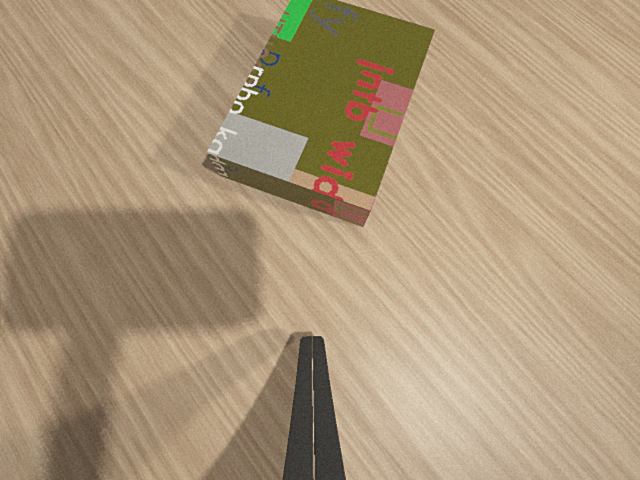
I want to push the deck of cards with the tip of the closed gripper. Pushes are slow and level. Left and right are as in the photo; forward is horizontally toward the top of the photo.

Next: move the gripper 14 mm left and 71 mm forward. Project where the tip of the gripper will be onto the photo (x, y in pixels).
[277, 144]

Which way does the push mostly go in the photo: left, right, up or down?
up

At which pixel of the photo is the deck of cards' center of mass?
[328, 102]

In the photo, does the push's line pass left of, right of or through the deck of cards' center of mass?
Left of it

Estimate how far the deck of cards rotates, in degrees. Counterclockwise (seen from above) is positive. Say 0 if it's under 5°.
-13
